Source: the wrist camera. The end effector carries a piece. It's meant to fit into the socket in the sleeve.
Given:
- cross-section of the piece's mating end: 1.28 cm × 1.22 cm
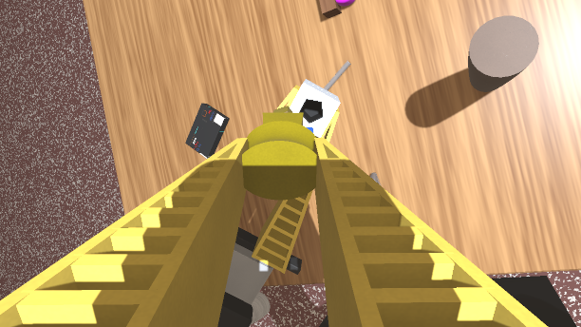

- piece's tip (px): (284, 116)
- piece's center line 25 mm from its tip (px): (282, 131)
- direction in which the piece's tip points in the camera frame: [-0.01, -0.37, 0.93]
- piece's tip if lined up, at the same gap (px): (310, 117)
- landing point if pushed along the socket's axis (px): (288, 110)

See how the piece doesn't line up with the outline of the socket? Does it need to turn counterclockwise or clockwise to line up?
clockwise

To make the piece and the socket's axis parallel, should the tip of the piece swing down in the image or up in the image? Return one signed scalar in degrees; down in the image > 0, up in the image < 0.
7

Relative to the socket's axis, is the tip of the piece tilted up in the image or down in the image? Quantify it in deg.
7° up

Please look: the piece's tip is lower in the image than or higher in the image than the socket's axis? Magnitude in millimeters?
0.3 mm higher

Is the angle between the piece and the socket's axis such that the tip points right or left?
left

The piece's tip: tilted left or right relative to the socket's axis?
left
